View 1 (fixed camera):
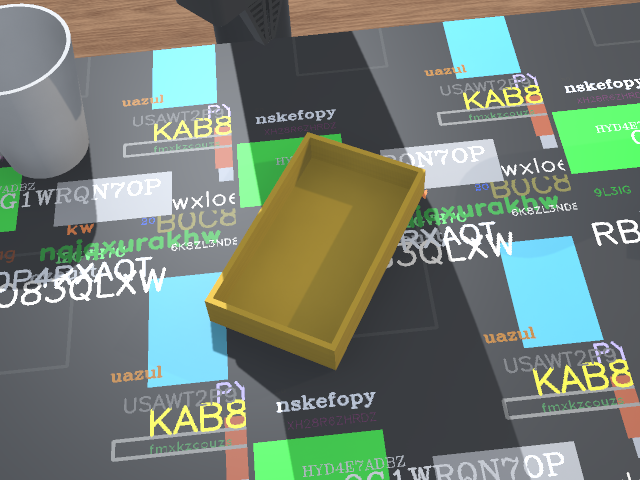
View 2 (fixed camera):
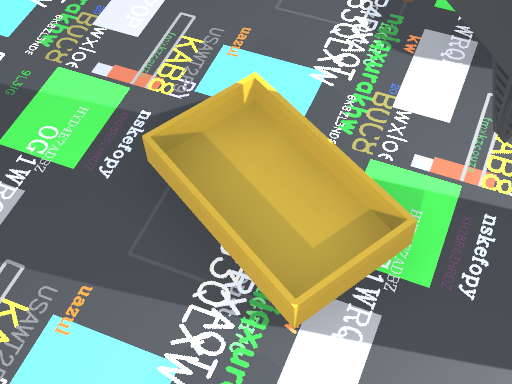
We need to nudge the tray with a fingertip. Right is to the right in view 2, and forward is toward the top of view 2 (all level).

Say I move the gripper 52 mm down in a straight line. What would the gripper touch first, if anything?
Nothing
